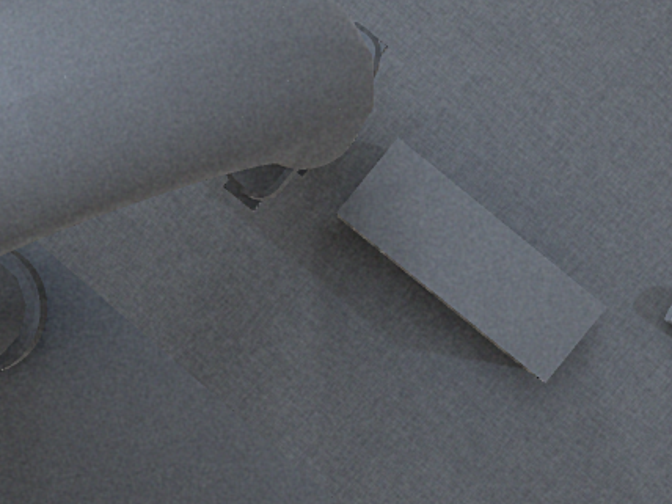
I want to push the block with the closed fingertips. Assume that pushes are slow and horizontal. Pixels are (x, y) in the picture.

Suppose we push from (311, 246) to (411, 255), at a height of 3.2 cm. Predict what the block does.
It slides, and turns clockwise by about 15° (seen from above).
